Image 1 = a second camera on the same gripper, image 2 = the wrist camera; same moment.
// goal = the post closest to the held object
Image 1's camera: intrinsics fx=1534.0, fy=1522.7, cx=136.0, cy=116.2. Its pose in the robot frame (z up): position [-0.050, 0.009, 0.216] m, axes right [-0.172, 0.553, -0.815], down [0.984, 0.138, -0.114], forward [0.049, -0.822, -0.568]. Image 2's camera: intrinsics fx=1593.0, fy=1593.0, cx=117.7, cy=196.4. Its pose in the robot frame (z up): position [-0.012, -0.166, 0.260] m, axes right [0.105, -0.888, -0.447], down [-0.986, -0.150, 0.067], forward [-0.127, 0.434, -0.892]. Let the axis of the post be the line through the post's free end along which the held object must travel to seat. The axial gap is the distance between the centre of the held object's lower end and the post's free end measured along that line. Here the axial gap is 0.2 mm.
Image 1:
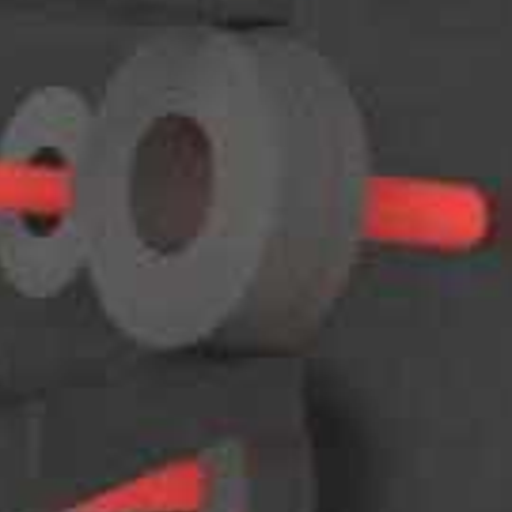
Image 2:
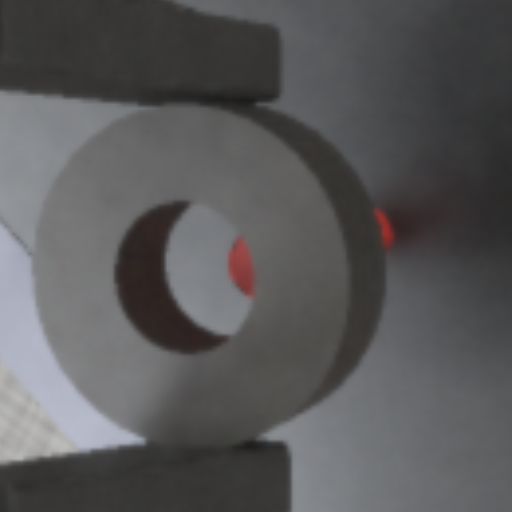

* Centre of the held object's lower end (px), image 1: (260, 193)
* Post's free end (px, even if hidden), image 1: (243, 193)
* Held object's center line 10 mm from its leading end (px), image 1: (180, 184)
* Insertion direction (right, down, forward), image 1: [0.82, 0.11, 0.57]
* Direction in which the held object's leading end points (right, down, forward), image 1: [0.81, 0.11, 0.57]
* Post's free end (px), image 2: (259, 265)
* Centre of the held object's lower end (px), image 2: (230, 264)
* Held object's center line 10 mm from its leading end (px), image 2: (188, 276)
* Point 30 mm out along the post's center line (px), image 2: (121, 304)
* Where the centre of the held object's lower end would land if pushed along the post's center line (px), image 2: (231, 264)
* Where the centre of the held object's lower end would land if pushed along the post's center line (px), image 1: (261, 193)
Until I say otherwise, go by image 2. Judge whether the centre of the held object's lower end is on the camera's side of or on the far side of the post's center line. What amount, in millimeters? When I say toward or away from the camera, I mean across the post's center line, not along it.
Far side, 3 mm
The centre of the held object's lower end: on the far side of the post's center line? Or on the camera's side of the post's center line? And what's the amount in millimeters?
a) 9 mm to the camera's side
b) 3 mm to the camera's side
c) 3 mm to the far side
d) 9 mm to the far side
c
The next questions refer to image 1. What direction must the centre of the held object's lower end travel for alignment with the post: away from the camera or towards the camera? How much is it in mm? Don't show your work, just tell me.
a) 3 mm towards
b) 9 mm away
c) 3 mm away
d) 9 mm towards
c
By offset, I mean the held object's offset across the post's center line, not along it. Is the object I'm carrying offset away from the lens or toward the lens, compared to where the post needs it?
It's offset toward the lens.
